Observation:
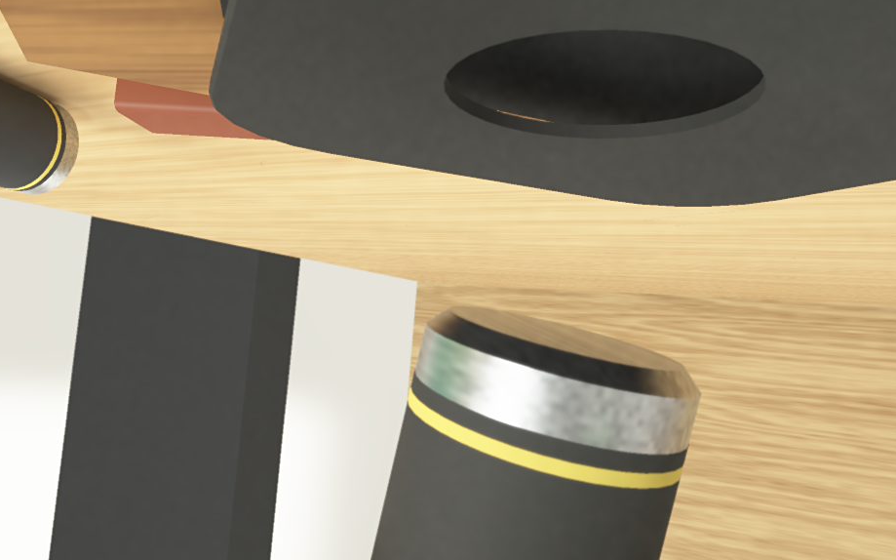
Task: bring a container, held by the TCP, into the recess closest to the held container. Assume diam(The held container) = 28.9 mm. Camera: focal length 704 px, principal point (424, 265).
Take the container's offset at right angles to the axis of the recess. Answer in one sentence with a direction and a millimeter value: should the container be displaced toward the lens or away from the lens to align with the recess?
It should be displaced 6.8 mm toward the lens.
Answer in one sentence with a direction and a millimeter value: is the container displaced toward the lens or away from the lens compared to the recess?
It is displaced 6.8 mm away from the lens.
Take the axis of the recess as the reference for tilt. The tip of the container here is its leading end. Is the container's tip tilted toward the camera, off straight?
Yes.
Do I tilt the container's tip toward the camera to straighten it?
No.
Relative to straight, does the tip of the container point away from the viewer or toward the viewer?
toward
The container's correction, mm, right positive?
1.8 mm
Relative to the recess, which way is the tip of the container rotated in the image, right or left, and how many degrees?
Right, 10 degrees
